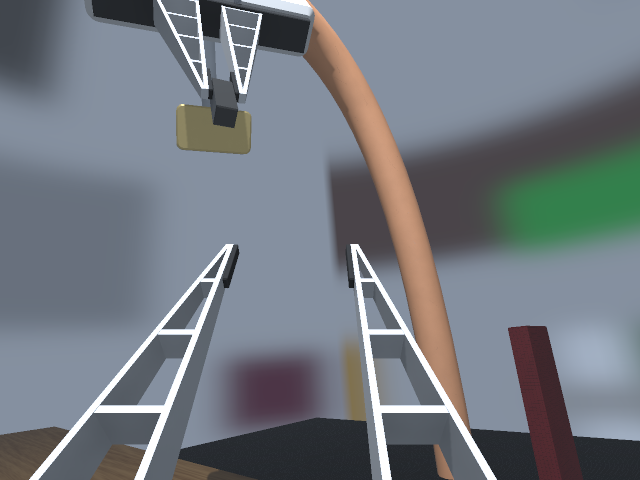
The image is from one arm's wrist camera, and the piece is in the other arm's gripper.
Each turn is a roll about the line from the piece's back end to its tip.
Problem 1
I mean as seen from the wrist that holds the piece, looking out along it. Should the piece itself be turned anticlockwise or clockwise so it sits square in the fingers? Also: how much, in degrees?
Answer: Clockwise, 5.0°
